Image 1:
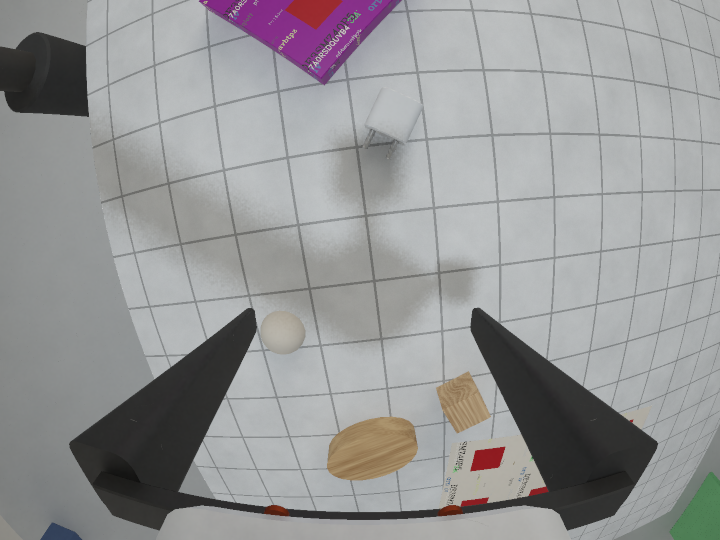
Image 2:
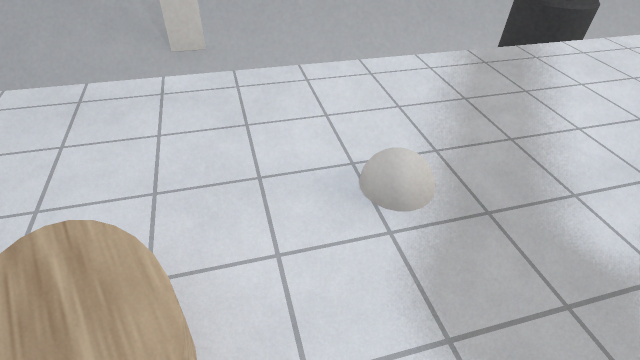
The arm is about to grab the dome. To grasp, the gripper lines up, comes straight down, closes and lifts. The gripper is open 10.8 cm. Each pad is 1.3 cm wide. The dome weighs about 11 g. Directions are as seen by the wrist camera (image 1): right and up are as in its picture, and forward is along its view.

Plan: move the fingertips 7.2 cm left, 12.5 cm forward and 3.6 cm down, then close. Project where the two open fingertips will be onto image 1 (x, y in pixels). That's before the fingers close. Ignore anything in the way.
(220, 337) and (340, 341)

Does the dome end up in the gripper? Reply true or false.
false

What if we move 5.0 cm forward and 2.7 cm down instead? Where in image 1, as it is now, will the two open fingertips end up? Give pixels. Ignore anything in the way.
(279, 349) and (446, 349)

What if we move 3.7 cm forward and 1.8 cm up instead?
(273, 281) and (453, 281)

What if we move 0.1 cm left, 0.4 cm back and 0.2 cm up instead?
(251, 316) and (472, 315)

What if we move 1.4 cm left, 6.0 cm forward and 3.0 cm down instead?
(262, 350) and (421, 351)
